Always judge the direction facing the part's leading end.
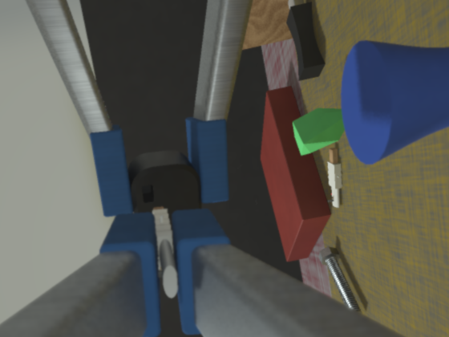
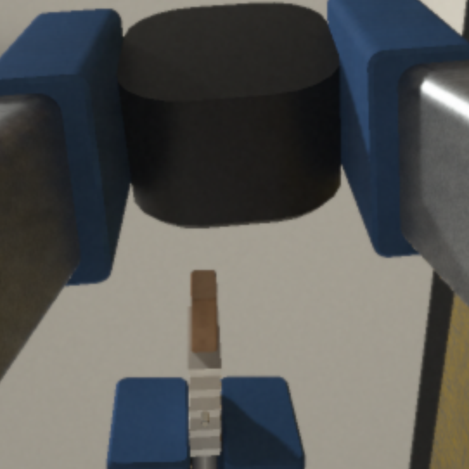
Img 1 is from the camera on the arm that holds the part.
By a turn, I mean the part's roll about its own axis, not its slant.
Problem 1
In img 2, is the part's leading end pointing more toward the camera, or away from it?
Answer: toward
